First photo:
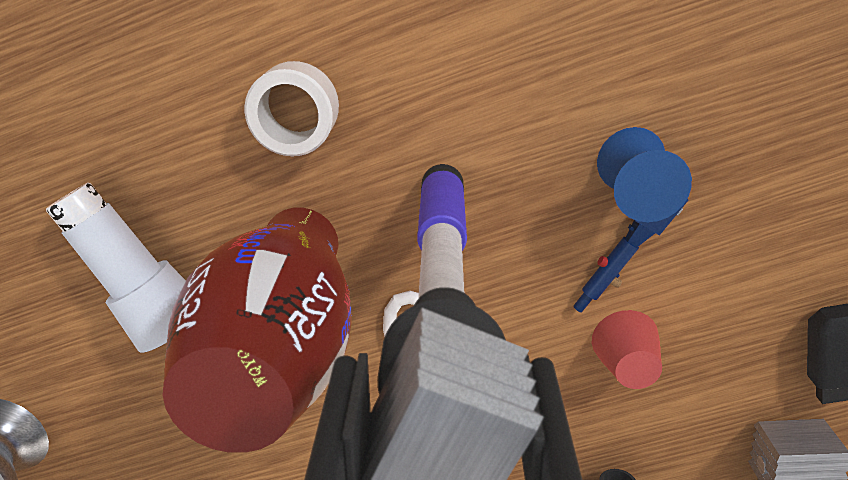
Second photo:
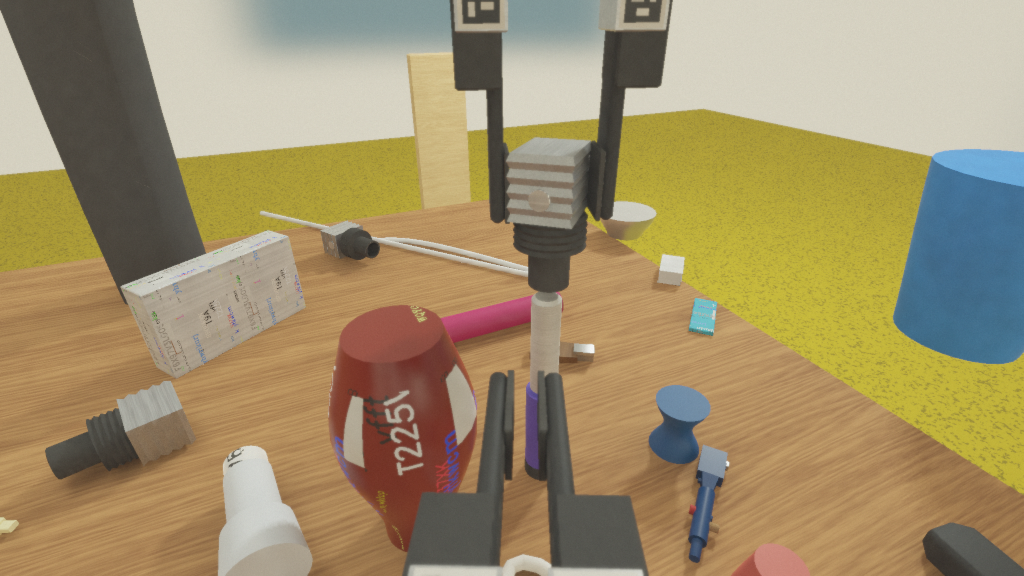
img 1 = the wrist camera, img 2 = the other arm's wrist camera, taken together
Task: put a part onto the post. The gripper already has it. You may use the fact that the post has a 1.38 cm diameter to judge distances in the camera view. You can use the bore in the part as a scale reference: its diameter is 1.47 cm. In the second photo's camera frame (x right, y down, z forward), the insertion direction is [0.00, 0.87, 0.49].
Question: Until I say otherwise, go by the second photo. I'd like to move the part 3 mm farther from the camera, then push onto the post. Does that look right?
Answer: No. That move goes the wrong way. Move the part 3 mm closer to the camera. Then slide it straight on.
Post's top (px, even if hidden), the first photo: (441, 317)
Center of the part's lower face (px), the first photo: (444, 316)
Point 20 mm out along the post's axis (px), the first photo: (440, 358)
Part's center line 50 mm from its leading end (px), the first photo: (444, 435)
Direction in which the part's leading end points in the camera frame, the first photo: [0.03, -0.39, 0.92]
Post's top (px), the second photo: (546, 295)
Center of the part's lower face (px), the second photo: (548, 283)
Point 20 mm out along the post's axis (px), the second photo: (548, 255)
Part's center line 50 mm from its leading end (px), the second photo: (551, 172)
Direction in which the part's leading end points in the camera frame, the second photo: [0.01, 0.89, 0.46]
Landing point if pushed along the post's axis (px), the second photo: (548, 292)
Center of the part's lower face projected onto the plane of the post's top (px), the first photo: (444, 307)

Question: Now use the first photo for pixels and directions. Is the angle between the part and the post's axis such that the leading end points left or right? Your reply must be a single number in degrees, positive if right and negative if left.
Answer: 0.1
